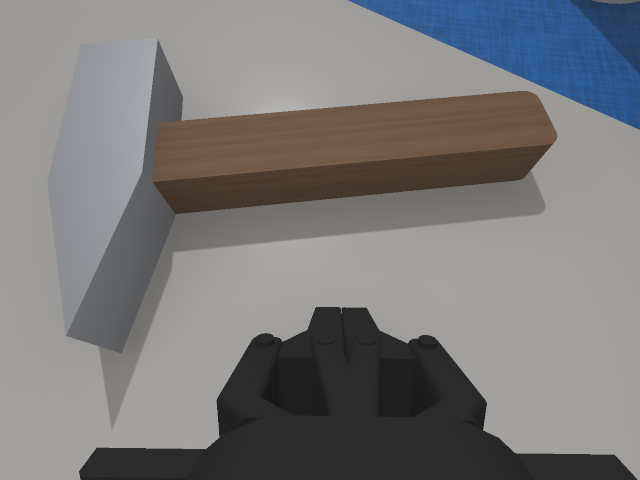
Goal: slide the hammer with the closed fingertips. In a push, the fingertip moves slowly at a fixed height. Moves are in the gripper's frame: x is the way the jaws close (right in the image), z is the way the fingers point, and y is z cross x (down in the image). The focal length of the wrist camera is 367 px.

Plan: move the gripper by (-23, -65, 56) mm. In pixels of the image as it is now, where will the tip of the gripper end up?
(283, 128)

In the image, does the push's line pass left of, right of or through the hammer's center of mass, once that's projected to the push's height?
Right of it

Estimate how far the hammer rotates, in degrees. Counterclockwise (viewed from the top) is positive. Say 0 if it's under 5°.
31
